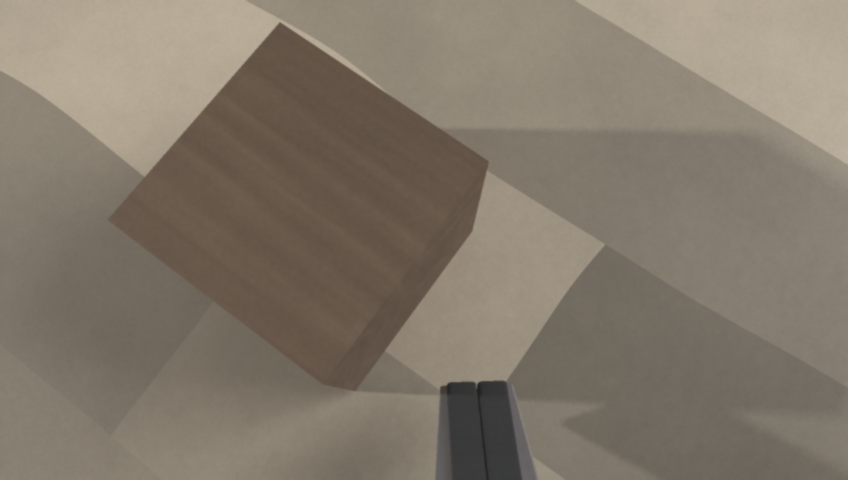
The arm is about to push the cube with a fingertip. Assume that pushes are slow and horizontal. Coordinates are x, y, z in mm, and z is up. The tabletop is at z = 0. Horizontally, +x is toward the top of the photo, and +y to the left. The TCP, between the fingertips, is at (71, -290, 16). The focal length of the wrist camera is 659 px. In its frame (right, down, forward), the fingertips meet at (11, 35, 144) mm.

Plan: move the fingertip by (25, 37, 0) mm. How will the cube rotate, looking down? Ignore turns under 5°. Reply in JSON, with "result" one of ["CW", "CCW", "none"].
{"result": "CW"}

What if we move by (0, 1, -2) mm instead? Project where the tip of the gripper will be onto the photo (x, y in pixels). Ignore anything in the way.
(472, 399)
